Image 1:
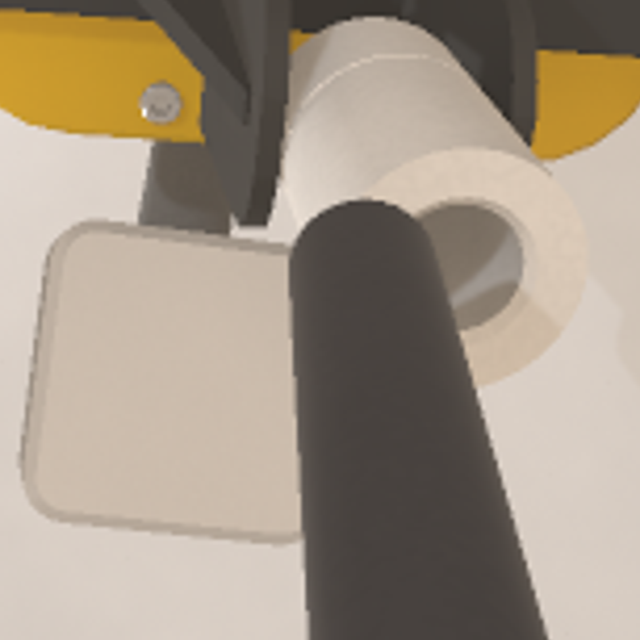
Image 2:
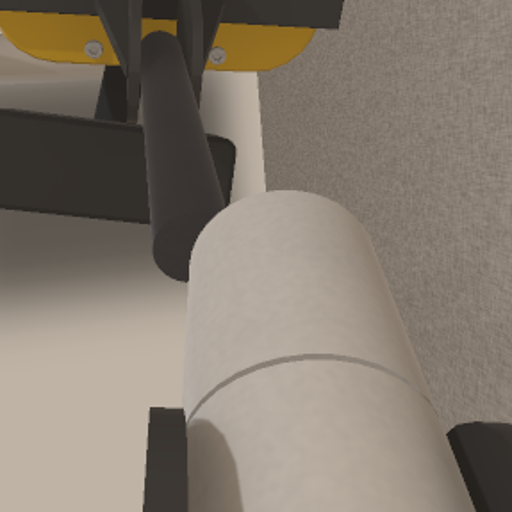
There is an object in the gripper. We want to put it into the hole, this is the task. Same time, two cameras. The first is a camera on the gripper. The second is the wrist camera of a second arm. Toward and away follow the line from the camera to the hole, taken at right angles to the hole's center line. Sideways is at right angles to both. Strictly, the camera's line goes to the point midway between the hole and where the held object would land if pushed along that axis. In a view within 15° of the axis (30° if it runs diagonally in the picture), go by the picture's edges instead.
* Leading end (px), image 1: (362, 269)
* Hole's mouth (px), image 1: (458, 273)
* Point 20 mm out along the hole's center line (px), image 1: (537, 410)
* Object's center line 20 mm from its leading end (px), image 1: (387, 412)
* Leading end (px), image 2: (194, 248)
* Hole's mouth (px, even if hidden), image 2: (281, 271)
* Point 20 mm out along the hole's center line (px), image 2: (267, 180)
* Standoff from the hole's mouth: 8.5 mm
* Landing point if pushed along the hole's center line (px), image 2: (192, 293)
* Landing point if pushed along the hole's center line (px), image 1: (340, 220)
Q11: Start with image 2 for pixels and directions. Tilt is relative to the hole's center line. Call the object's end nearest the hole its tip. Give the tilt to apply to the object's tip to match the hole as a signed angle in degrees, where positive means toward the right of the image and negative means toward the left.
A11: -7°
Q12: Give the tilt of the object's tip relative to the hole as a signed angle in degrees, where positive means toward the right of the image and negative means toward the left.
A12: +7°
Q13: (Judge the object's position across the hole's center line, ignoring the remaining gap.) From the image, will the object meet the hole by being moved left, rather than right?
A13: No
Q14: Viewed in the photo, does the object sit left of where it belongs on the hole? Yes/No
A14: Yes
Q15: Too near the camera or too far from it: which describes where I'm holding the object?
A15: Too far from it.
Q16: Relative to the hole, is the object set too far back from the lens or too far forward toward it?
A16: Too far back from the lens, 2.3 mm.
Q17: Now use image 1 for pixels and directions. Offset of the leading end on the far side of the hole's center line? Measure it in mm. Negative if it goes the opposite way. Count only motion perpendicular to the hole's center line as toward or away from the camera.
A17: -7.9
